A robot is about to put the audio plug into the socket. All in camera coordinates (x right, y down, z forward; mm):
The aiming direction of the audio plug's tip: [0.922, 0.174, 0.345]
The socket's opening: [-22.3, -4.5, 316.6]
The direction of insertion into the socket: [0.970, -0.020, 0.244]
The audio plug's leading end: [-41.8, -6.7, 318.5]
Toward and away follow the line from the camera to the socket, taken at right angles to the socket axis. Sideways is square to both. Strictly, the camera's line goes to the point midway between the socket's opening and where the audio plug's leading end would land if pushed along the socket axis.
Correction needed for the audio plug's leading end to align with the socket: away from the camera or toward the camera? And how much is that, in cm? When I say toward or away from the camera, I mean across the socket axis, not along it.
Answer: Toward, 0.7 cm
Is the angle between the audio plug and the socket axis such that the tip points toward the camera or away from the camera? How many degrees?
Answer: Away, 6.2°
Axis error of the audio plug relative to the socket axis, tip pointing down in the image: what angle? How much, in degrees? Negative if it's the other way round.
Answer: 11.3
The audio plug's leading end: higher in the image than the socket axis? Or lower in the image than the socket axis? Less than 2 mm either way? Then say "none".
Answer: Higher
